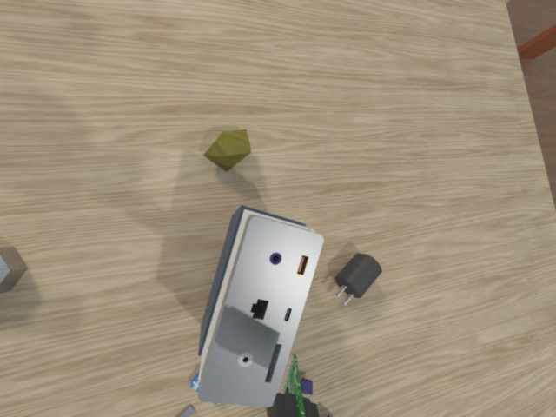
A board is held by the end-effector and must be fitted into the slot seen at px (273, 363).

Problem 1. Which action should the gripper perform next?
Swing the board's tail end 11° right and 9° farther from the camera, pivoting on its leading end. Move the board 0.7 cm left and 0.2 cm farther from the camera. Then guide it straight in.
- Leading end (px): (289, 374)
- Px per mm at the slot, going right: 1.6
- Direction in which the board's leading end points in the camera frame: [0.00, 0.01, 1.00]
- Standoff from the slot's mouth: 1.5 cm
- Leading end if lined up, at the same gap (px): (278, 381)
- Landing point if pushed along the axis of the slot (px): (282, 356)
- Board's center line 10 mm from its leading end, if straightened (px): (294, 388)
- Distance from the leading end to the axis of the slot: 0.7 cm
